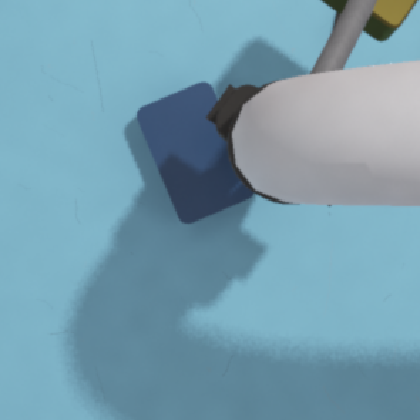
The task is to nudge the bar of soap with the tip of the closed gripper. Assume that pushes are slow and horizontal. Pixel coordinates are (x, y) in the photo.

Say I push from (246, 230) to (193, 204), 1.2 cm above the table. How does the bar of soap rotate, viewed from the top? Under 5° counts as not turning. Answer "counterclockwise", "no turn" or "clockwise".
clockwise
